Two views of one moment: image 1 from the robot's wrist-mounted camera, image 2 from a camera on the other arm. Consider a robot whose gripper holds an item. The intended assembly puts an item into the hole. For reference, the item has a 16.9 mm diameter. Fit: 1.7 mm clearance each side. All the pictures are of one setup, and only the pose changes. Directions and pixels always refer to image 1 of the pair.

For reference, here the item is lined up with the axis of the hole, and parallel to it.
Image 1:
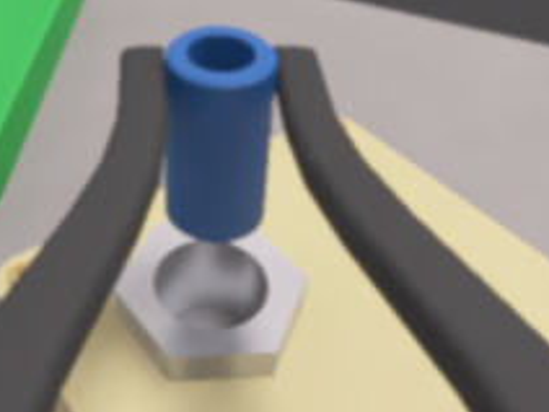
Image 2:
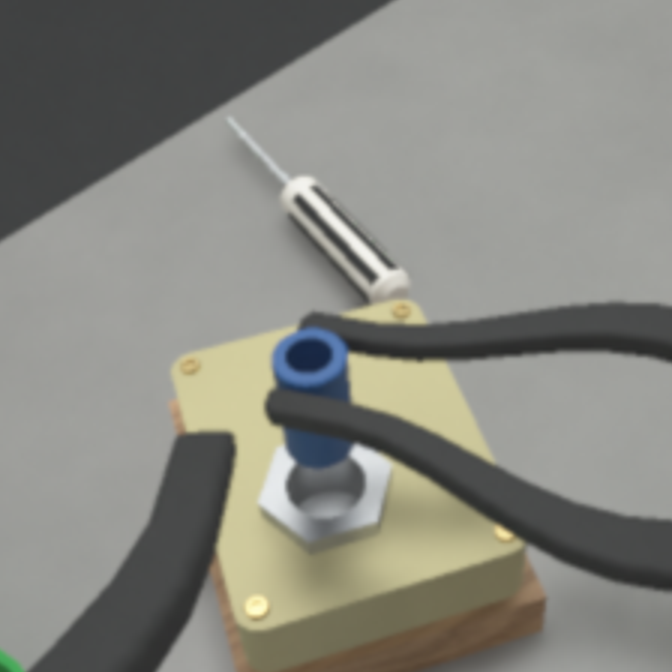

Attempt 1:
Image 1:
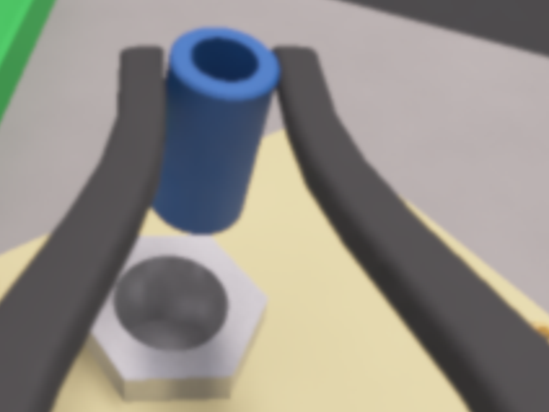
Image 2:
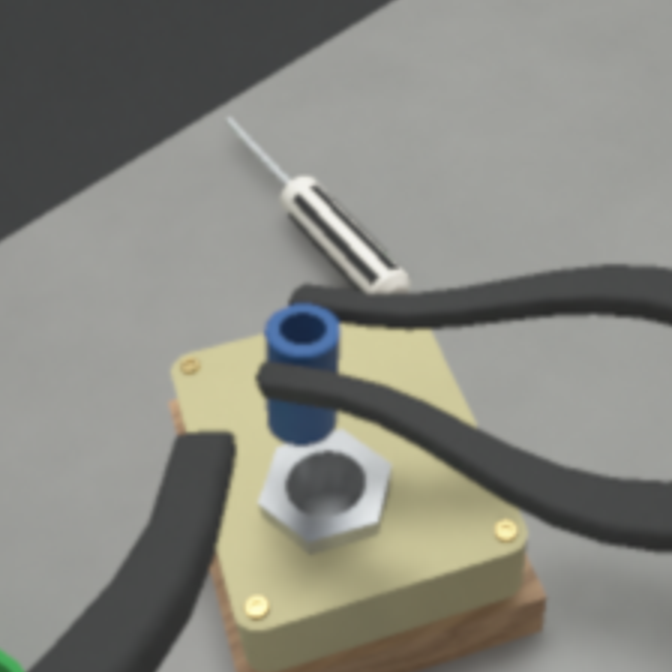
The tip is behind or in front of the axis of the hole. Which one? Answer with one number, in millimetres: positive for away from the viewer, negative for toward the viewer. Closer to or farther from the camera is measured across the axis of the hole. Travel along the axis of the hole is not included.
5.8

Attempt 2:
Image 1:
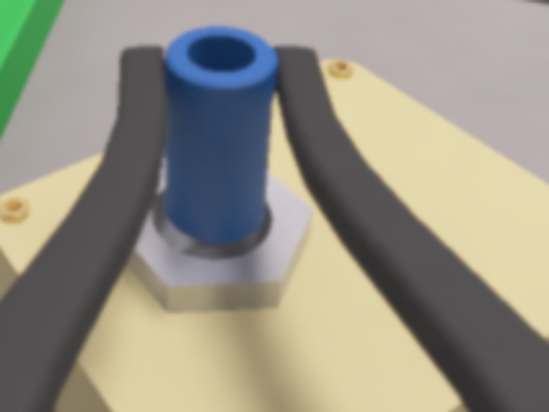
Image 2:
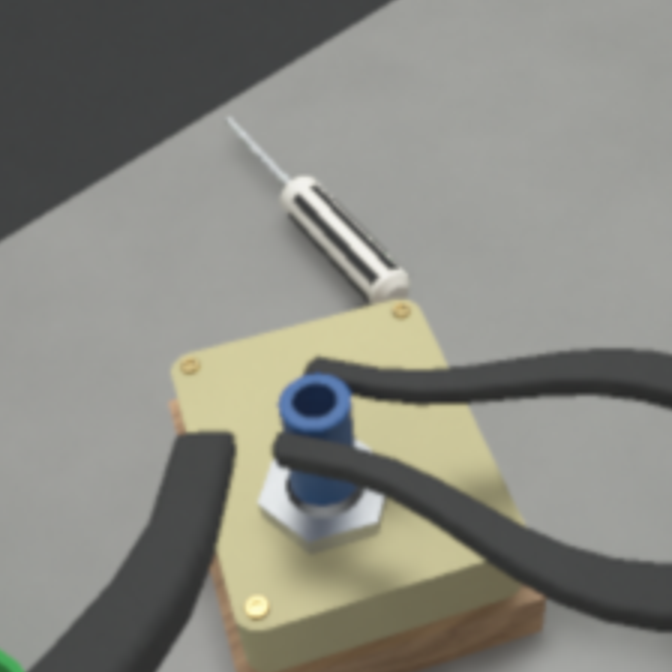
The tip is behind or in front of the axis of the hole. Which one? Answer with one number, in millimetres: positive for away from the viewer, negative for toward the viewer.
0.4

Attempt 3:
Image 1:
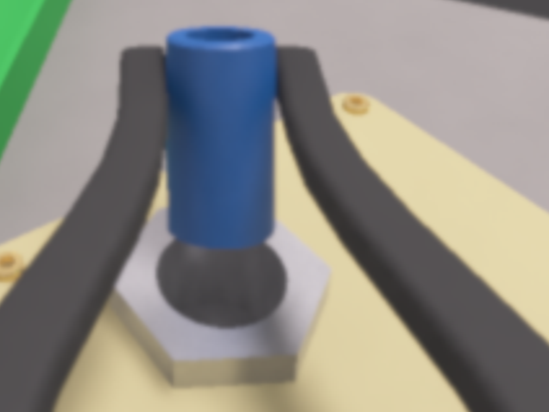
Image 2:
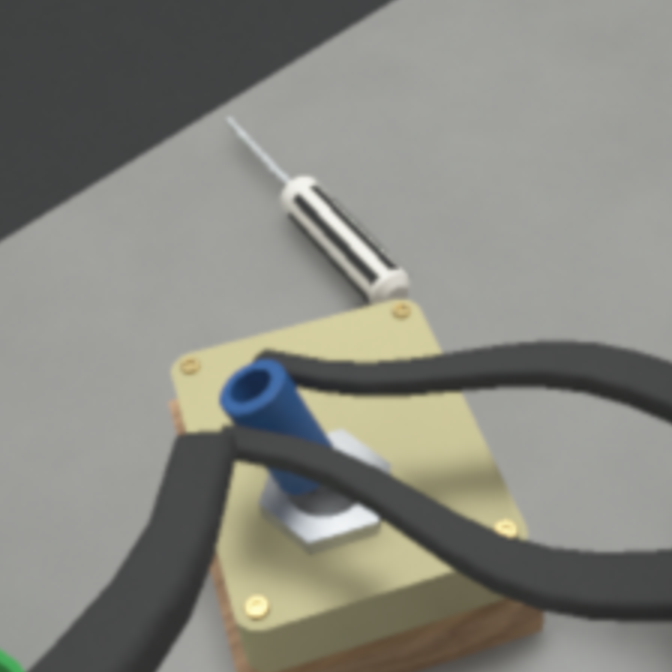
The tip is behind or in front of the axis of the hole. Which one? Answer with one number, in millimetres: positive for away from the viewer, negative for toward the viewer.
4.5
